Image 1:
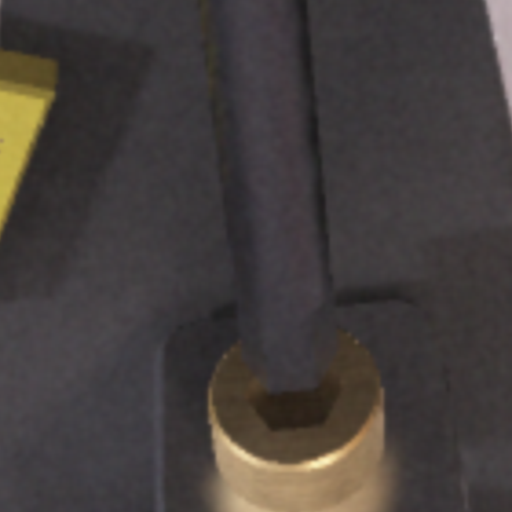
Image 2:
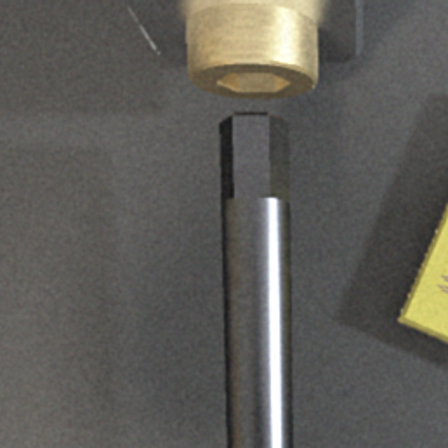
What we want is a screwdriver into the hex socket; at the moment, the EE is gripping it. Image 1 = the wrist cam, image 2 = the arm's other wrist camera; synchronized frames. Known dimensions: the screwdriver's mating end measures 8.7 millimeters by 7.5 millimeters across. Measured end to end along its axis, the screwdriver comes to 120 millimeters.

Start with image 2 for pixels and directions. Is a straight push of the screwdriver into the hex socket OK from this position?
Yes. It's lined up and straight, so push it straight in.
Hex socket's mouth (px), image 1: x=294, y=389
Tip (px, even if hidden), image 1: x=290, y=358
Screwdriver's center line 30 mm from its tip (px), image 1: x=264, y=112
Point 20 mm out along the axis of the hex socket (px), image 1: x=277, y=232
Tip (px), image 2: x=254, y=118
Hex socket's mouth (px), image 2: x=253, y=82
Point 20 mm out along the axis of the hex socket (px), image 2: x=256, y=251
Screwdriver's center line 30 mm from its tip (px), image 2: x=258, y=365
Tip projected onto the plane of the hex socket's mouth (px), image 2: x=253, y=82
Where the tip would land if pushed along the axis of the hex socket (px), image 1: x=294, y=389
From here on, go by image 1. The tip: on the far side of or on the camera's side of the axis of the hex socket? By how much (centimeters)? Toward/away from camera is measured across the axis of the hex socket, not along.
0.00 cm
